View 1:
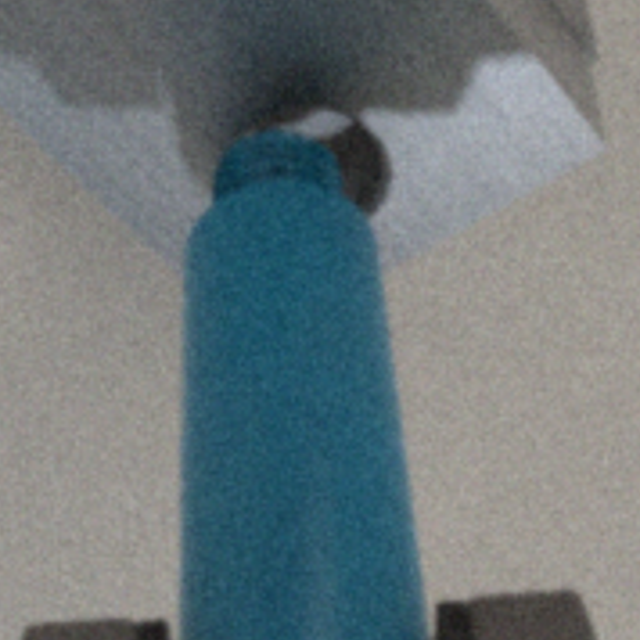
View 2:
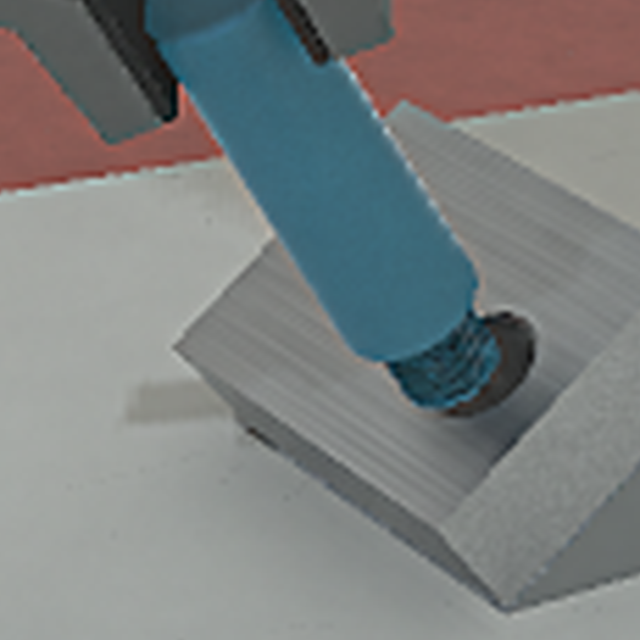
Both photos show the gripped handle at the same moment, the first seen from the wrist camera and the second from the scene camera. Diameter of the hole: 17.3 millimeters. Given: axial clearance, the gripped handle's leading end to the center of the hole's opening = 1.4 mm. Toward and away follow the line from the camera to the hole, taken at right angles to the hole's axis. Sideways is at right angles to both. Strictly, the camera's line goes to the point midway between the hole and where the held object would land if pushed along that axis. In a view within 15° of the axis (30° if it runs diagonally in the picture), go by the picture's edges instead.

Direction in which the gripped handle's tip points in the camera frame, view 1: [-0.03, -0.60, 0.80]
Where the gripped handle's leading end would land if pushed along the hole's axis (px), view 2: (455,376)
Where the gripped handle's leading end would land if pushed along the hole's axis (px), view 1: (277,174)
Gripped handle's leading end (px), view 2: (451,371)
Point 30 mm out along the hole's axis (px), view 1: (296,340)
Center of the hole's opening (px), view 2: (480,365)
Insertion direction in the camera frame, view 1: [0.08, -0.61, 0.79]
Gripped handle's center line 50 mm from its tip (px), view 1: (295,493)
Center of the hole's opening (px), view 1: (311,173)
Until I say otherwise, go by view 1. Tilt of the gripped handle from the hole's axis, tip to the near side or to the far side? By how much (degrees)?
Far side, 1.4 deg
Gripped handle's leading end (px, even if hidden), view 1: (276,181)
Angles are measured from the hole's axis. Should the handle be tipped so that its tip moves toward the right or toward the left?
Its tip should move toward the right.
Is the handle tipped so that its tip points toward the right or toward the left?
Its tip points toward the left.
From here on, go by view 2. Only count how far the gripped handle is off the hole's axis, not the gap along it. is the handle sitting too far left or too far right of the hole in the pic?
too far left
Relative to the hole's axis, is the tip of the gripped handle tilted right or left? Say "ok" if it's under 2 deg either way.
Left
